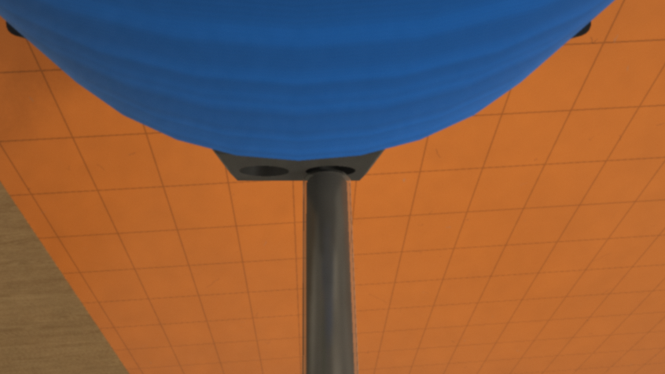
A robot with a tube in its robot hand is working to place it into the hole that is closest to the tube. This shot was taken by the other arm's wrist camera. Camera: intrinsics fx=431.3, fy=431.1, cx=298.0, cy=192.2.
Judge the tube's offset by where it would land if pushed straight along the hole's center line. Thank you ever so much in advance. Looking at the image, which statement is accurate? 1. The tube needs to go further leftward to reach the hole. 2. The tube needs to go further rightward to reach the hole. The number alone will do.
2
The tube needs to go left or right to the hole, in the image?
Right
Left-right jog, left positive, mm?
-1.1 mm
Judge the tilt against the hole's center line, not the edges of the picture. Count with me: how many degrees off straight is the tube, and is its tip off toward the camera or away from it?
14 degrees, away from the camera.
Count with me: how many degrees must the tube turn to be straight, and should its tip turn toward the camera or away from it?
14 degrees, toward the camera.
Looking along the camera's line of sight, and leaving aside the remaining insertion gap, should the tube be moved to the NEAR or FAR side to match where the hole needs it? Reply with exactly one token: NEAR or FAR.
NEAR
